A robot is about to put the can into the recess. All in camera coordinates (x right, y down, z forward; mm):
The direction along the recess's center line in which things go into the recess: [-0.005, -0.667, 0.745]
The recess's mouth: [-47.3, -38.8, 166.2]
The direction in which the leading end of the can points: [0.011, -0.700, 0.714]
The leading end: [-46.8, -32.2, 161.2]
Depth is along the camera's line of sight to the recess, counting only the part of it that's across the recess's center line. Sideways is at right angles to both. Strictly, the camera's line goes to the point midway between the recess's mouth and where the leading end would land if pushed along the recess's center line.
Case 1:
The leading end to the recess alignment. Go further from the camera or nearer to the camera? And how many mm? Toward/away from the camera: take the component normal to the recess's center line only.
Nearer, 1 mm
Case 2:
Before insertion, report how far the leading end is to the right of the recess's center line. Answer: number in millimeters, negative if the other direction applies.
1
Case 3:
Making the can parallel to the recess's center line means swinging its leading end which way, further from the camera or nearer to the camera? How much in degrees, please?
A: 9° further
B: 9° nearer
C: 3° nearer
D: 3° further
D
